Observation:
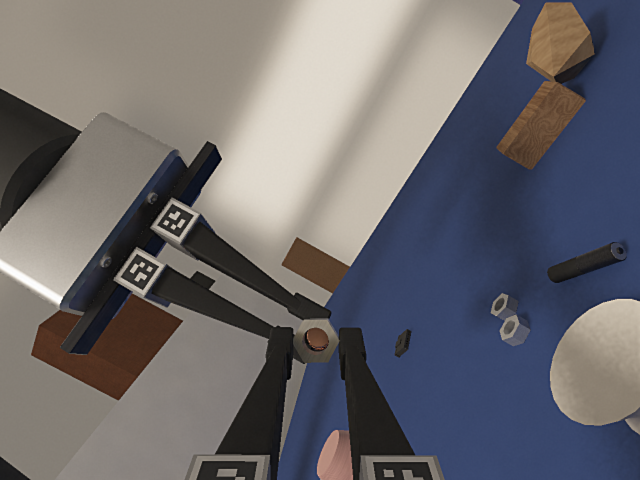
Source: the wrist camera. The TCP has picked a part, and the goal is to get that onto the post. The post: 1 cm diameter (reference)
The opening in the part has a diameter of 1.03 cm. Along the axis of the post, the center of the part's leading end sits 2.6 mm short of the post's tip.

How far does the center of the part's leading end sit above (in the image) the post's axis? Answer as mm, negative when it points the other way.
-1.5

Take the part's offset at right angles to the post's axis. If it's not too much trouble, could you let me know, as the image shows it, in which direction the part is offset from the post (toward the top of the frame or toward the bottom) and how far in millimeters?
Toward the bottom of the frame, 1.5 mm

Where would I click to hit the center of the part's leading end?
[317, 338]

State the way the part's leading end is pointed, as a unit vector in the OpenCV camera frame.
[0.07, 0.12, 0.99]

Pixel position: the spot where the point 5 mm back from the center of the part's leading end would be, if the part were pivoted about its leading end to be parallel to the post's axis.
[317, 337]

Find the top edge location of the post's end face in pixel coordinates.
[318, 323]

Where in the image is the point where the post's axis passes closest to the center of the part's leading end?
[318, 334]

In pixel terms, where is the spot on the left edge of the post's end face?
[307, 335]

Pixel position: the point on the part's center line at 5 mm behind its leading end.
[316, 340]

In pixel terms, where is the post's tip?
[318, 335]

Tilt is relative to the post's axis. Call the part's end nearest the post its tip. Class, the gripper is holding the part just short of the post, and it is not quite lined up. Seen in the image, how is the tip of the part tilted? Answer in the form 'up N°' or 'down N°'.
up 10°

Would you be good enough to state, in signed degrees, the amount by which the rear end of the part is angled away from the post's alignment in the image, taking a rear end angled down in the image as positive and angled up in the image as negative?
+10°
